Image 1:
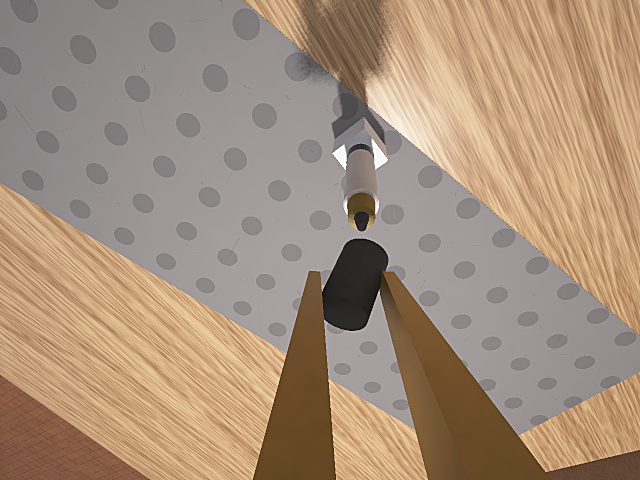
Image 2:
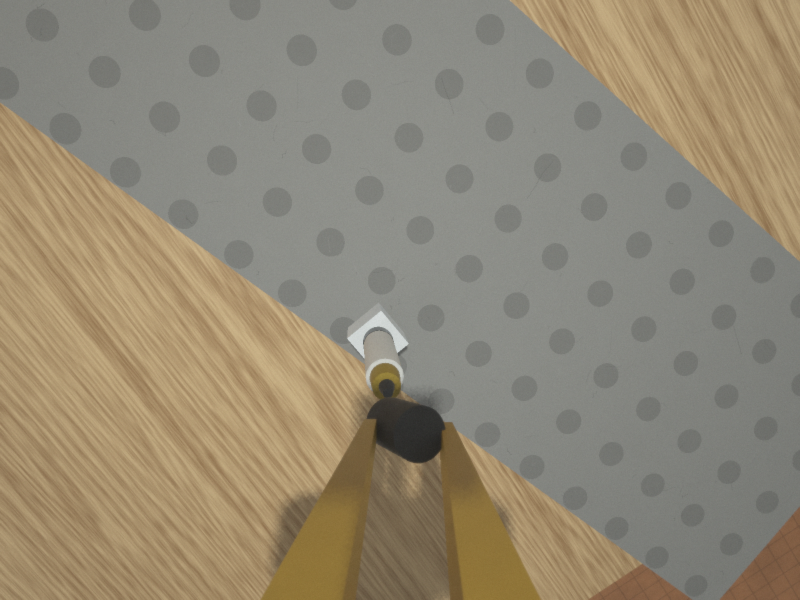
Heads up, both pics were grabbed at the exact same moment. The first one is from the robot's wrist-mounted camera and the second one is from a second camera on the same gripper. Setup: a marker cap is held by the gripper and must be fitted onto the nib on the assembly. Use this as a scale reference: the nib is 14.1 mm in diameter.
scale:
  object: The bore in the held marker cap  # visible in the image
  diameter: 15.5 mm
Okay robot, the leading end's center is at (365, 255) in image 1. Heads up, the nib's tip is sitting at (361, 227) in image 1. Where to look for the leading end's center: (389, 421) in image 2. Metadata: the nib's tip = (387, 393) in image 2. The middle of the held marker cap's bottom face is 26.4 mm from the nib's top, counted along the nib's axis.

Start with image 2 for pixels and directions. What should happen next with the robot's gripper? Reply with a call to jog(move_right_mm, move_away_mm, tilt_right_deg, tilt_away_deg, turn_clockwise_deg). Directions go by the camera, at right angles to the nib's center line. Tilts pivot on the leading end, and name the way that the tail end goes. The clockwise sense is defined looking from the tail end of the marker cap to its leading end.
jog(1.4, -1.8, -18, 10, 0)
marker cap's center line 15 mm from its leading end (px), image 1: (353, 284)
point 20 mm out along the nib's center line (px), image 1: (362, 251)
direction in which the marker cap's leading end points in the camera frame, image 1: [0.36, -0.65, 0.67]
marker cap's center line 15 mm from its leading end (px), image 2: (404, 427)
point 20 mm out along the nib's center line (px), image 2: (391, 410)
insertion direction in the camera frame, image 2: [-0.08, -0.15, 0.99]
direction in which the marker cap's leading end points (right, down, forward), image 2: [-0.36, 0.08, 0.93]
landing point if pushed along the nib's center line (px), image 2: (385, 398)
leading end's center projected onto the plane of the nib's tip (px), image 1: (364, 223)
